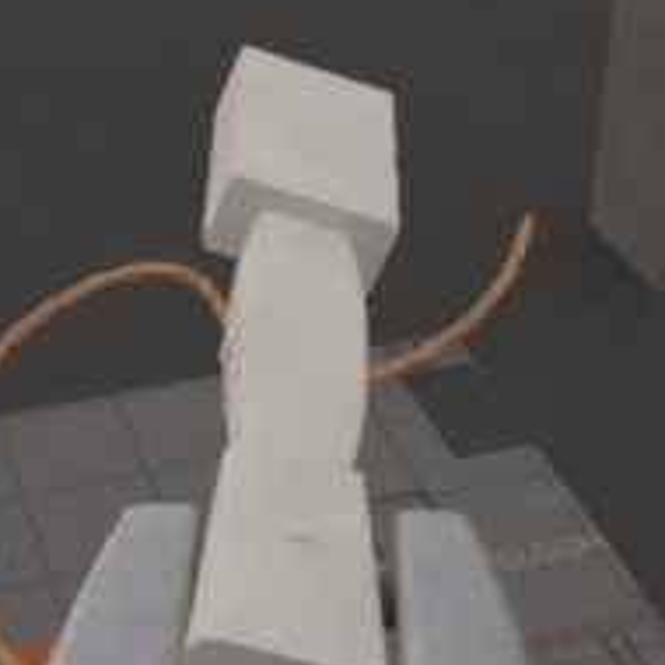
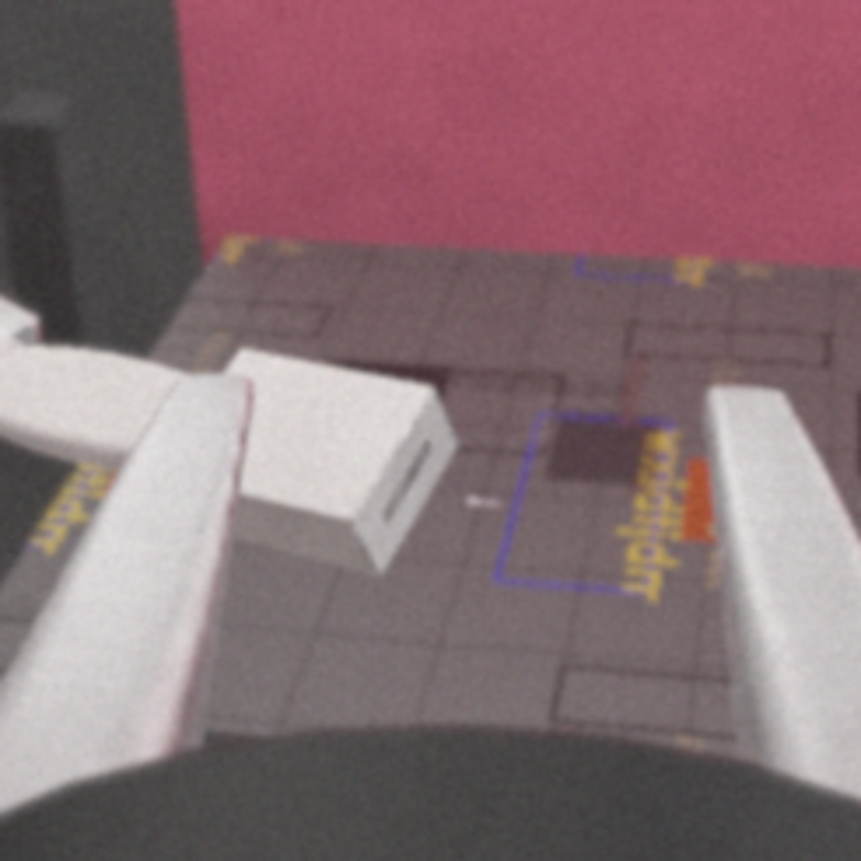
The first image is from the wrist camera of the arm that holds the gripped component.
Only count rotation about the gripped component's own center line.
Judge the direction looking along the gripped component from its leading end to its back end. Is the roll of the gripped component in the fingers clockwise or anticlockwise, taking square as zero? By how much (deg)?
19 deg anticlockwise
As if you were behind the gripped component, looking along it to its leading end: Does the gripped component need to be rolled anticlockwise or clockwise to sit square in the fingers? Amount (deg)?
19 deg anticlockwise
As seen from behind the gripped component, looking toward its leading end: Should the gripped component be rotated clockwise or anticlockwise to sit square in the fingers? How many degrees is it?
19 deg anticlockwise
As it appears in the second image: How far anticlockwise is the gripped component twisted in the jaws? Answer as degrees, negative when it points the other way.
19
